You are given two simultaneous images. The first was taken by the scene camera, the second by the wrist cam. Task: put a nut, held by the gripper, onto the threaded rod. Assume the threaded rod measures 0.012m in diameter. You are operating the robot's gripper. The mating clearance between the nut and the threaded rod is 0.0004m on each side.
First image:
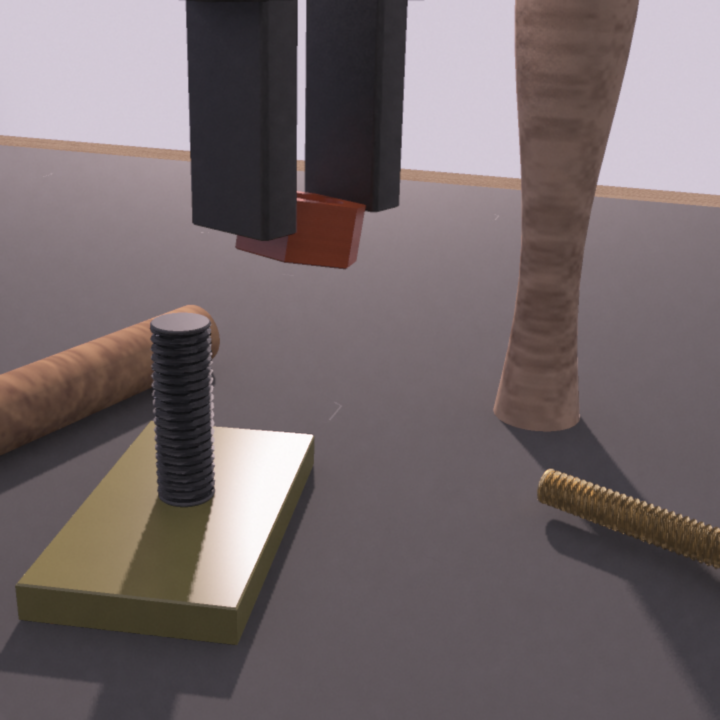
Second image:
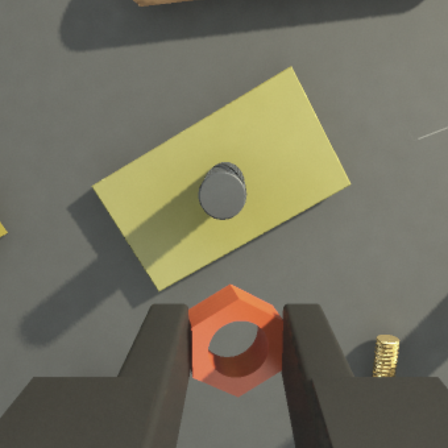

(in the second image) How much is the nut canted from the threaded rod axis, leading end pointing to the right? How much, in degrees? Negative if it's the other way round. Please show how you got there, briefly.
Leading end at (229, 330)
10 mm back along its center line: (238, 349)
If it were straight, that would be at (229, 348)
The difference has a component of 9.4 px to the right
At about 4.84 px/mm, that's 9.4 / 4.84 = 1.9 mm
Its tail end leans asin(1.9 / 10) = 11° that way, so its leading end points to the left
Answer: -11
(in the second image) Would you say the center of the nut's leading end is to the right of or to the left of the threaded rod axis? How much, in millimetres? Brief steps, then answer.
Leading end at (229, 330), threaded rod at (222, 196)
Gap along the axis ≈ 17.8 mm
Pushed straight on, it lands at (230, 305)
Its miss has a component of 7.5 px to the right
Scale that way ≈ 4.01 px/mm
Offset = 7.5 / 4.01 = 1.9 mm
Answer: 1.9 mm right
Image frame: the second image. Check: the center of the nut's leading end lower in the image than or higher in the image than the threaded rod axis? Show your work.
Leading end at (229, 330), threaded rod at (222, 196)
Gap along the axis ≈ 17.8 mm
Pushed straight on, it lands at (230, 305)
Its miss has a component of 109.1 px toward the bottom of the picture
Scale that way ≈ 3.91 px/mm
Offset = 109.1 / 3.91 = 27.9 mm
Answer: lower
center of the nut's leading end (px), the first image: (297, 256)
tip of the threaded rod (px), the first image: (180, 321)
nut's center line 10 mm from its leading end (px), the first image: (306, 197)
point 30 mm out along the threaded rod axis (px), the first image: (174, 164)
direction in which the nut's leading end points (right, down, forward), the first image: [-0.17, 0.96, 0.22]
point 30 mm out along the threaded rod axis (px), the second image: (218, 215)
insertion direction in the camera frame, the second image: [0.00, -0.28, 0.96]
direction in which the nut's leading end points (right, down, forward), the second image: [-0.19, -0.29, 0.94]
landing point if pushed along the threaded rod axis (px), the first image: (296, 353)
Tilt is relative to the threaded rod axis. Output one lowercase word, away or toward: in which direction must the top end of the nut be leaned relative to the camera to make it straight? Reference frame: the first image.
toward
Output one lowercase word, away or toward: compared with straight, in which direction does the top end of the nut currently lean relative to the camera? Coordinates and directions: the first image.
away
